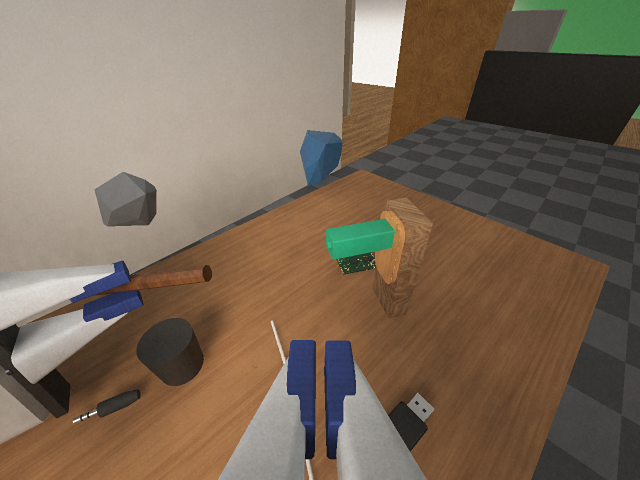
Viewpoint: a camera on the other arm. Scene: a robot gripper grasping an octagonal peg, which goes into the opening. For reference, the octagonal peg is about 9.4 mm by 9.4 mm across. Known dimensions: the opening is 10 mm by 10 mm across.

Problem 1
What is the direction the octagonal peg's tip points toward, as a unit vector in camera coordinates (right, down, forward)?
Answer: [0.98, -0.13, -0.15]
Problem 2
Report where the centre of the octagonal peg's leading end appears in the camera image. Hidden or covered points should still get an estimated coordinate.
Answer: (207, 273)
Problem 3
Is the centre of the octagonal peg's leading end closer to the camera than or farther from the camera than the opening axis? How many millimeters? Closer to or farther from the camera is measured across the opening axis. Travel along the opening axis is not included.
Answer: Hard to tell from this view: probably between 12.0 mm closer and 1.0 mm farther. A closer look or another angle would help.
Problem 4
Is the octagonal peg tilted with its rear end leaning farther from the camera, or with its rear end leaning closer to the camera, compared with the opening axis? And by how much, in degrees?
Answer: 19° farther
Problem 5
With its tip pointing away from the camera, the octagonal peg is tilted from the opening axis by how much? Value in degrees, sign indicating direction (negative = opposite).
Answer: -19
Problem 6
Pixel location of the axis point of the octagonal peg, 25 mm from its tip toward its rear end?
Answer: (168, 278)
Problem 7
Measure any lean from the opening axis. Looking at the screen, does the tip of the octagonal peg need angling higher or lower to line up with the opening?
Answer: Higher
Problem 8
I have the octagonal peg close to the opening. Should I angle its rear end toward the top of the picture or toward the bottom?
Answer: Bottom
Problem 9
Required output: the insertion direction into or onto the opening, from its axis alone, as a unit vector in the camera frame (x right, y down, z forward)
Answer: [0.97, -0.18, 0.19]
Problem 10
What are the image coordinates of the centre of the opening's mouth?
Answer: (329, 244)
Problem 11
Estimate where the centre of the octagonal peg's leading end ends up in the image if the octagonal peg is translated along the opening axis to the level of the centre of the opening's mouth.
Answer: (331, 249)
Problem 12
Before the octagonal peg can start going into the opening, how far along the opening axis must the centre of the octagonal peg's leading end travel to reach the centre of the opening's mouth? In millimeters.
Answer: 75.7 mm
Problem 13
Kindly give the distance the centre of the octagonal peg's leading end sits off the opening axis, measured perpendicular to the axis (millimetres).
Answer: 5.0
